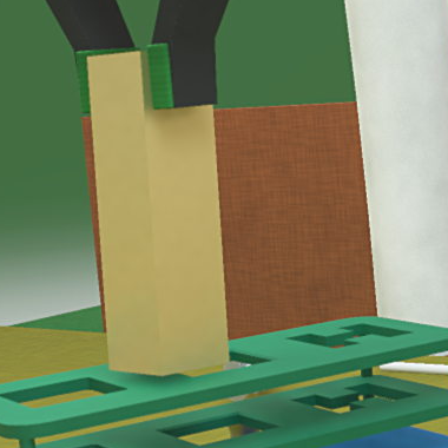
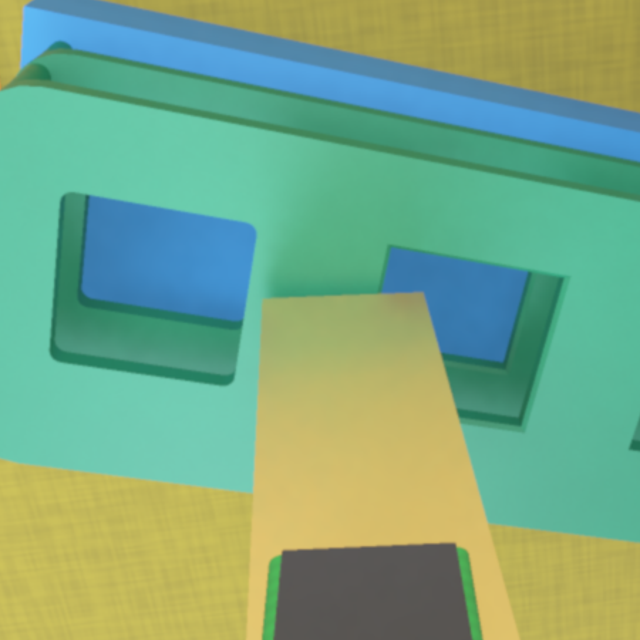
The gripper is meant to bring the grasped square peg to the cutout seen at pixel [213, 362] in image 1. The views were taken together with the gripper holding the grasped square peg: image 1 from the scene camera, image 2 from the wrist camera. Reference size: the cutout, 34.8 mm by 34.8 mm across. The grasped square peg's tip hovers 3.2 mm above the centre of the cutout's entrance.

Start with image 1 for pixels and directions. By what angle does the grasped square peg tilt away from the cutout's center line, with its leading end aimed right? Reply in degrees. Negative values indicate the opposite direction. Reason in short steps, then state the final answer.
Leading end at (169,366)
50 mm back along its center line: (160,228)
If it were straight, that would be at (156,229)
The difference has a component of 4.1 px right
At about 2.84 px/mm, that's 4.1 / 2.84 = 1.4 mm
Its back end leans asin(1.4 / 50) = 2° that way, so its leading end points left
Answer: -2

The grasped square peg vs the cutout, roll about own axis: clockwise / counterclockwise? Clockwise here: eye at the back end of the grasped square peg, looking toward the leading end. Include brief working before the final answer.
Across its leading end, its midline runs from (135,372) to (202,360)
Matched to the cutout, that would run from (130,372) to (207,360)
So it's rolled about 12° counterclockwise
Answer: Counterclockwise

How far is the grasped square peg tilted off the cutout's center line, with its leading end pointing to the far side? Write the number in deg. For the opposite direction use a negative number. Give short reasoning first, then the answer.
If it were straight, the grasped square peg would be seen about 80° from end-on
It's seen about 82° from end-on
Its back end leans 82 - 80 = 2° to the far side, so its leading end points to the near side
Answer: -2

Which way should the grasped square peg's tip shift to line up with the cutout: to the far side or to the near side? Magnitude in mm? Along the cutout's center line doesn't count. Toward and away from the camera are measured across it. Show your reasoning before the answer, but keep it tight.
Image 1: leading end at (169,366), cutout at (213,362)
Image 2: leading end at (345,366), cutout at (459,343)
Let g be the gap along the axis, d the offset away from image 1's camera, and s the offset to the right in image 1
s ≈ -16.1 mm
In image 1 it looks 0.1 mm out along the axis: 0.98 g + 0.18 d = 0.1
In image 2 it looks -22.9 mm across the axis (right is positive): 0.77 d + 0.64 s = -22.9
Solving: g = 3.1 mm, d = -16.4 mm
Answer: Far side, 16.4 mm
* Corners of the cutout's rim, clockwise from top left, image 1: (150,364), (232,349), (277,359), (194,376)
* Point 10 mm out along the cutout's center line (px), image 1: (211,335)
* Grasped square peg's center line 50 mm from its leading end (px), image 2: (361,514)
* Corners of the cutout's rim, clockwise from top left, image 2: (391,249), (565,279), (521,428), (358,404)
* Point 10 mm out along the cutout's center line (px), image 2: (464,367)
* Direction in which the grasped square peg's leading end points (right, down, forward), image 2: [-0.15, -0.44, 0.88]
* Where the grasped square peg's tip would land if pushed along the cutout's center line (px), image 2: (345,358)
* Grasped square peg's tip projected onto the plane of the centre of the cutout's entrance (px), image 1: (170,374)
